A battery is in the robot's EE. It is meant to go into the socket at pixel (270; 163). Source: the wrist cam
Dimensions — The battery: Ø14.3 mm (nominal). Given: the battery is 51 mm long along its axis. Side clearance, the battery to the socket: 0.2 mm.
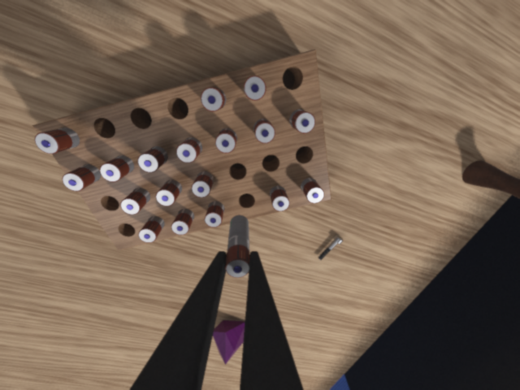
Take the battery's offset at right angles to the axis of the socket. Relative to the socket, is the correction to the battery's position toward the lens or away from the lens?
Toward the lens

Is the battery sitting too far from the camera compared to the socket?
Yes

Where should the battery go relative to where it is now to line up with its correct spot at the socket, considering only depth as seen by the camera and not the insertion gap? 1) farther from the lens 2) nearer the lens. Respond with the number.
2

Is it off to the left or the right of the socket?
left

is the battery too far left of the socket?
yes
